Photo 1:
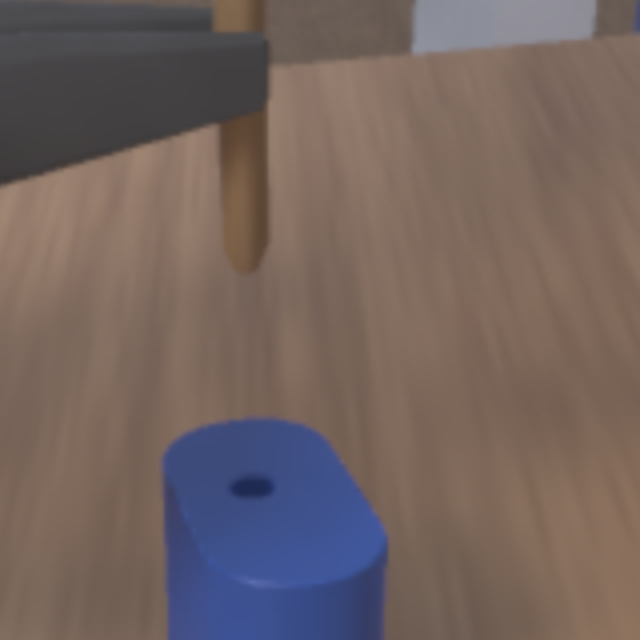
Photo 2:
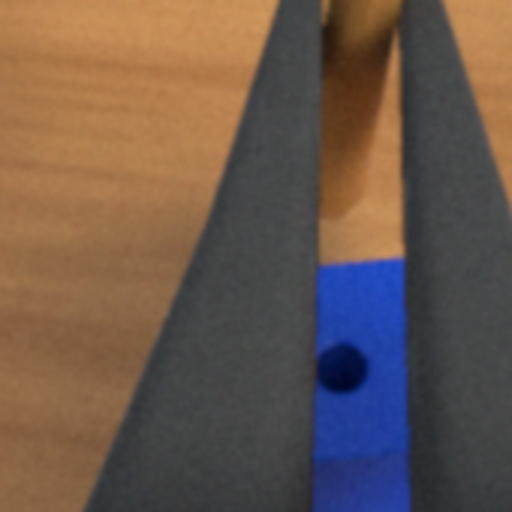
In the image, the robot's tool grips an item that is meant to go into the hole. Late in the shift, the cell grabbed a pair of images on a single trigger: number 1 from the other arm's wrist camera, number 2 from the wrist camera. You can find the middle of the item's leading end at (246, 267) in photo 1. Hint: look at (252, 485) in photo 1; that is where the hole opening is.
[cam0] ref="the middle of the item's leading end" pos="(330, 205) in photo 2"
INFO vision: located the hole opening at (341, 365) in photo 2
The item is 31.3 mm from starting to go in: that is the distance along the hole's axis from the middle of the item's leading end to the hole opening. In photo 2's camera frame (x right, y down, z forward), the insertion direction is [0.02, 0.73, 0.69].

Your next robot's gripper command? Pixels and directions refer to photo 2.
Swing the item's top 7.0 deg left and 2.5 deg farther from the camera, pivoting on its bottom. Shift the item 1 mm farther from the camera. Then push it straight in.
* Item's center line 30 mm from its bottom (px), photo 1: (240, 30)
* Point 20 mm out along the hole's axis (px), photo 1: (251, 350)
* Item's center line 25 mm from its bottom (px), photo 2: (358, 35)
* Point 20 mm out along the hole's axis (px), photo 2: (335, 266)
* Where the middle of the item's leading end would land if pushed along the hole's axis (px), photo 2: (340, 371)
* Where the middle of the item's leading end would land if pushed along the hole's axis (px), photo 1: (247, 485)
